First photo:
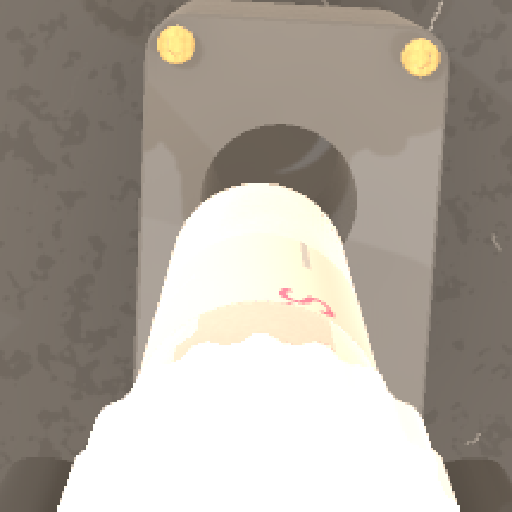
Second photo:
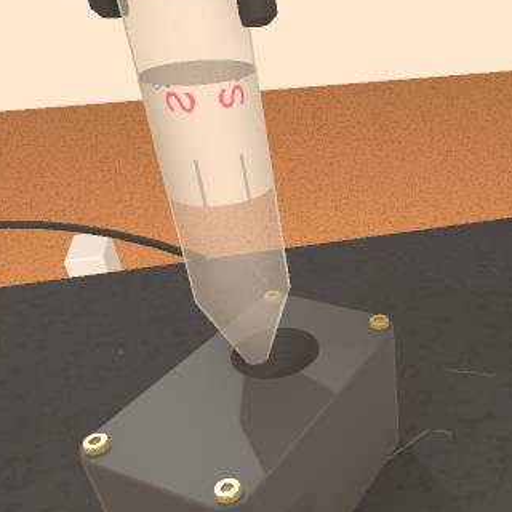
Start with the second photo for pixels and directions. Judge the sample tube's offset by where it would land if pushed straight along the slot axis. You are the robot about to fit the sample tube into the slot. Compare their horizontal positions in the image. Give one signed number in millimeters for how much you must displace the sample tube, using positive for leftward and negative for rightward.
-6 mm
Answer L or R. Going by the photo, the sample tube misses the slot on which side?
L
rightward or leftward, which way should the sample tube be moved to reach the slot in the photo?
rightward
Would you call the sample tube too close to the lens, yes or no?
Yes
